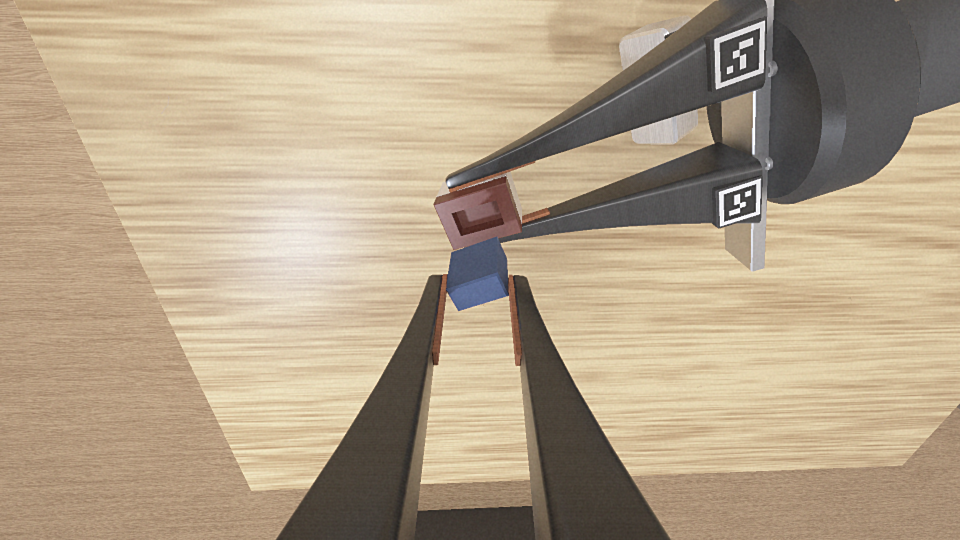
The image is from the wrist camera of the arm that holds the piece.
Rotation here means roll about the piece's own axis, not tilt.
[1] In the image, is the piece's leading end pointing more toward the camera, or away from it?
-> Away
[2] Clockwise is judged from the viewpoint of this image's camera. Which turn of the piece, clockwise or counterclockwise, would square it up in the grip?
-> Clockwise
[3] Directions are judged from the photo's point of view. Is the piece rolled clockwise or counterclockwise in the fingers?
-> Counterclockwise
